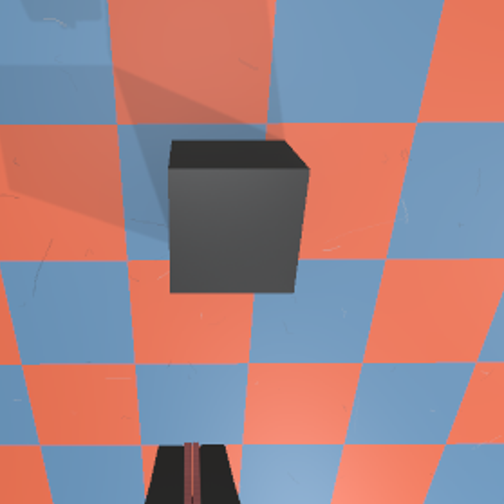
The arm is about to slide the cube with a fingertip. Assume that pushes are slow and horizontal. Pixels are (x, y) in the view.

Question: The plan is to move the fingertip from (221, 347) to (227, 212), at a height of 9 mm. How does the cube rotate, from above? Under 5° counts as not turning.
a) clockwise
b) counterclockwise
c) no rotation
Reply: c
